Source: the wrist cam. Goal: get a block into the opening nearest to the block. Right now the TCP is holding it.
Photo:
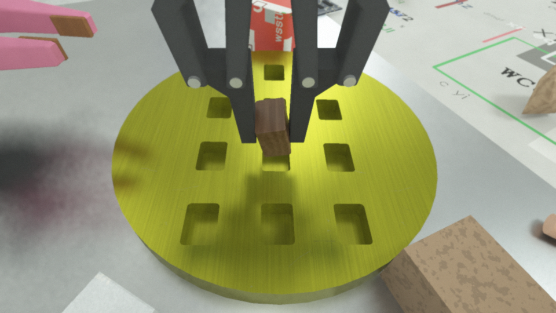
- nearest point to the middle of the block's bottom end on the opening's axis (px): (276, 140)

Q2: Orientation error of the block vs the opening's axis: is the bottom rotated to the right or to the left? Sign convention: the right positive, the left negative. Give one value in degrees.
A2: 11

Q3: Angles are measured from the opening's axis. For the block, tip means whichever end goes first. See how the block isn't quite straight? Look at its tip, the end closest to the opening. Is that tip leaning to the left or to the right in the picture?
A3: Right
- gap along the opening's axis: 13.0 mm
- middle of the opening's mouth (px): (275, 156)
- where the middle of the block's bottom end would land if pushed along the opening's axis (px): (276, 156)

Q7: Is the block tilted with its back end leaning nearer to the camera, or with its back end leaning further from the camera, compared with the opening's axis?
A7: nearer

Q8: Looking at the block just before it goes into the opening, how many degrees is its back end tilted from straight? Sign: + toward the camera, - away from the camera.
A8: +9°
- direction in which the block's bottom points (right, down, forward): [0.16, 0.52, 0.84]
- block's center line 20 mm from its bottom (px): (270, 115)
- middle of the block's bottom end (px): (277, 140)

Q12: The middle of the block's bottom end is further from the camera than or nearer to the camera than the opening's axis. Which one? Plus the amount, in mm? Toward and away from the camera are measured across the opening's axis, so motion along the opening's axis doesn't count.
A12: 0.0 mm
